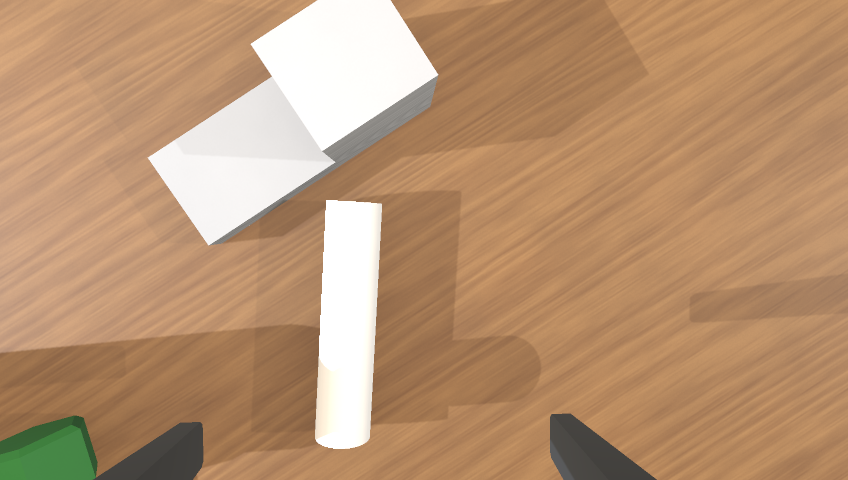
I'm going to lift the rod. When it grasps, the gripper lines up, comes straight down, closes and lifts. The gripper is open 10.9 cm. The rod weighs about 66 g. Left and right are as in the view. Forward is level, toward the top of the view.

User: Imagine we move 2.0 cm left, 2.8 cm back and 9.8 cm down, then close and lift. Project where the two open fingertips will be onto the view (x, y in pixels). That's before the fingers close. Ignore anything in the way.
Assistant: (241, 409) and (454, 405)

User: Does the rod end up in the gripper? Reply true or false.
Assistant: true

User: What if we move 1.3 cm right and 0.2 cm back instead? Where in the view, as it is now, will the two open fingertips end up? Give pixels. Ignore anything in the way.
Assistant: (246, 448) and (590, 439)

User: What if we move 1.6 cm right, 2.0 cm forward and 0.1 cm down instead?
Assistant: (255, 376) and (599, 369)

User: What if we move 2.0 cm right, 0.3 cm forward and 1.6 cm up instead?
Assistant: (253, 455) and (635, 445)
